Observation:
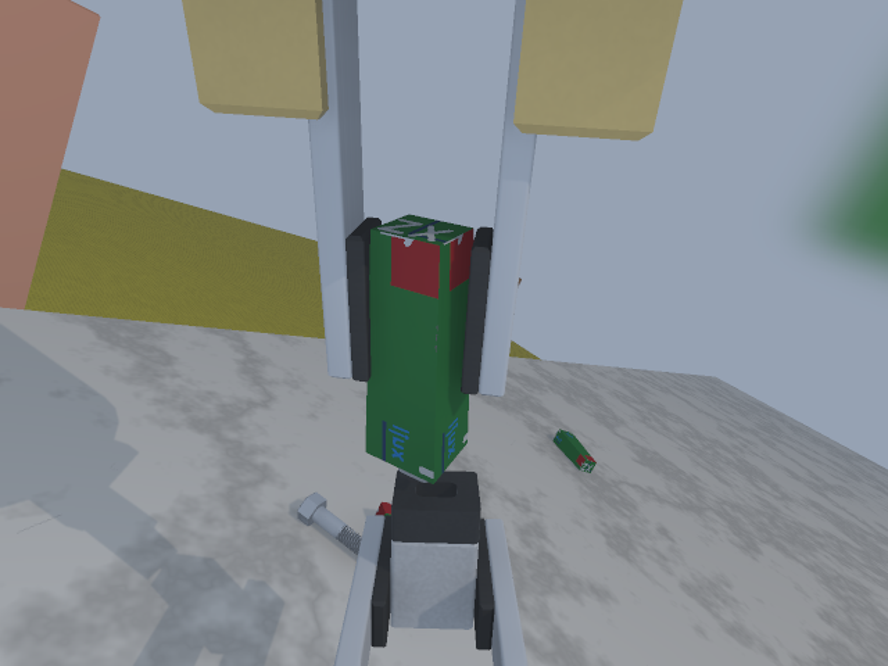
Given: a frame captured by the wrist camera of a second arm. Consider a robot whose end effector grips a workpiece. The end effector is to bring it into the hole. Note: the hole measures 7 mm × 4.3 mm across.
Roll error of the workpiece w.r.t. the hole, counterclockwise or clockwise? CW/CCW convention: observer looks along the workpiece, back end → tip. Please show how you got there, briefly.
Across its tip, its midline runs from [401, 463] to [432, 478]
Matched to the hole, that would run from [398, 470] to [435, 471]
So it's rolled about 30° clockwise
Answer: Clockwise
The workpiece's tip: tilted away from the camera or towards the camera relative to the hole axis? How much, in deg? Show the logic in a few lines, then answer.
If it were straight, the workpiece would be seen about 58° from end-on
It's seen about 46° from end-on
Its back end leans 58 - 46 = 12° towards the camera, so its tip points away from the camera
Answer: Away, 12°
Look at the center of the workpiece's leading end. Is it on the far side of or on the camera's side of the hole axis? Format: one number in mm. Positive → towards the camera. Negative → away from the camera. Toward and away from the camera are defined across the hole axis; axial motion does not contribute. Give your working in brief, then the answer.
Tip at [416, 471], hole at [436, 489]
Gap along the axis ≈ 3.6 mm
Pushed straight in, it lands at [416, 490]
Its miss has a component of 1.2 px towards the camera
Scale that way ≈ 3.52 px/mm
Offset = 1.2 / 3.52 = 0.3 mm
Answer: 0.3
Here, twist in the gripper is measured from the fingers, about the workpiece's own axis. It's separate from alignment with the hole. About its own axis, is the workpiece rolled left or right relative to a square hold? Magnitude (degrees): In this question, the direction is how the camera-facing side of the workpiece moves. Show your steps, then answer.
Across its tip, its midline runs from [401, 463] to [432, 478]
Square in the fingers, that would run from [398, 468] to [435, 473]
So it's rolled about 22° left
Answer: Left, 22°
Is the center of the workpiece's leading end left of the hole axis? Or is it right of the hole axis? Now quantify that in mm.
Left, 3.4 mm
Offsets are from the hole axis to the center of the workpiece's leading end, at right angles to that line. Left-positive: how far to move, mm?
-3.4 mm
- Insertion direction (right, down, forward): [-0.04, 0.96, 0.29]
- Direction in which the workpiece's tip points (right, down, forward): [-0.05, 0.87, 0.48]
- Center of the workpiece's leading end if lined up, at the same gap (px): [437, 470]
